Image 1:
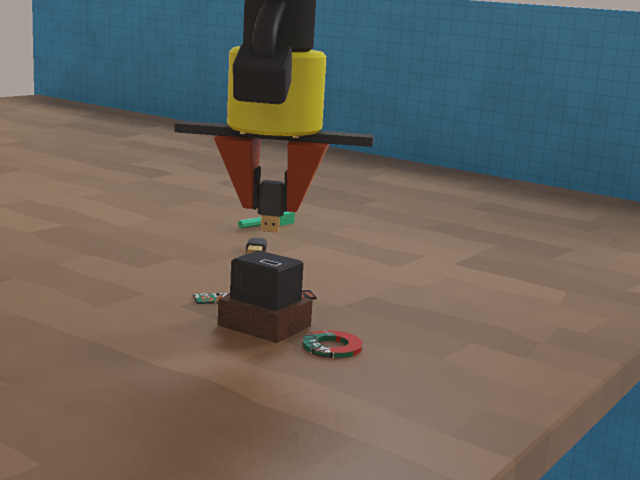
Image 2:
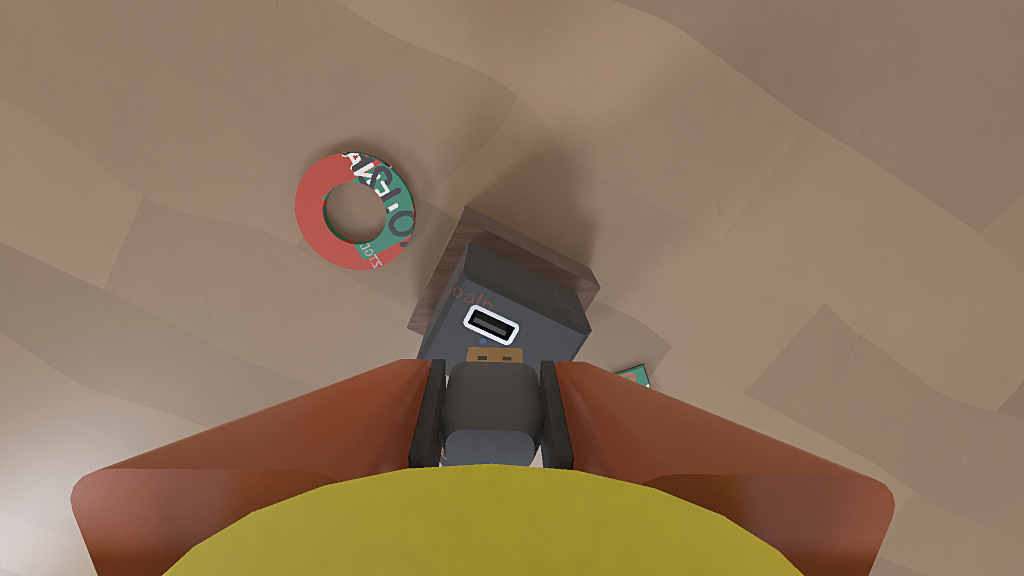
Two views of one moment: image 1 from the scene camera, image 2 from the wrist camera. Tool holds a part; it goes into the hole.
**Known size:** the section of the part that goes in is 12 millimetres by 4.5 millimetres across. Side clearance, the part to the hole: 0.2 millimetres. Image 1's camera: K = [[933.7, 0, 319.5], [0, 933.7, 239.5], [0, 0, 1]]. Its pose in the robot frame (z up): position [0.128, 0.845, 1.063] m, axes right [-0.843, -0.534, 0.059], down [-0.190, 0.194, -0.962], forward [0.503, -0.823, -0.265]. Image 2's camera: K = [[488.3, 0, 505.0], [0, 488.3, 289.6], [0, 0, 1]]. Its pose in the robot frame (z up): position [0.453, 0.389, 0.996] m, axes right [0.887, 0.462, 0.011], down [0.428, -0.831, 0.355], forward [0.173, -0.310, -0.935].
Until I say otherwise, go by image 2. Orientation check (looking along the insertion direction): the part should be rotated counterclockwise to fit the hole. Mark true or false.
False
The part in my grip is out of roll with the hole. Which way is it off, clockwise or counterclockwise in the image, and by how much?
Counterclockwise, by 26°.
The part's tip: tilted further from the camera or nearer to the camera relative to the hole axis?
further
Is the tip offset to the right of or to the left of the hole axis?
right
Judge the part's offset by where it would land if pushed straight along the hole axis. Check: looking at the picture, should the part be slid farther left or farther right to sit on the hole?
Farther left
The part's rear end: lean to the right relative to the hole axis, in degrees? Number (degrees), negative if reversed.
-1
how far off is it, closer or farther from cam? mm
closer, 3 mm
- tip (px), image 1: (269, 230)
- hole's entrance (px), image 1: (270, 262)
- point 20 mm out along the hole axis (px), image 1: (271, 234)
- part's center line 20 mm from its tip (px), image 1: (271, 202)
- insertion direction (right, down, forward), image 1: [-0.06, 0.96, 0.26]
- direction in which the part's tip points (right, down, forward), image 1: [-0.07, 0.95, 0.32]
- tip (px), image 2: (495, 356)
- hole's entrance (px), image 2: (491, 325)
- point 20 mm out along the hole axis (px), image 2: (490, 361)
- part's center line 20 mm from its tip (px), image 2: (492, 402)
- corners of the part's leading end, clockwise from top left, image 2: (468, 346), (522, 347), (521, 365), (468, 364)
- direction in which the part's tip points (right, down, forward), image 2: [0.01, -0.31, 0.95]
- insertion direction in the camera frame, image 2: [-0.01, -0.36, 0.93]
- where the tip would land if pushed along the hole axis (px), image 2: (496, 314)
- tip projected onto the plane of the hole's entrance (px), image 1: (268, 263)
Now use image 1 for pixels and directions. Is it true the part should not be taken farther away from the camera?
No
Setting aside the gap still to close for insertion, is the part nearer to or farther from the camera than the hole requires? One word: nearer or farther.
nearer
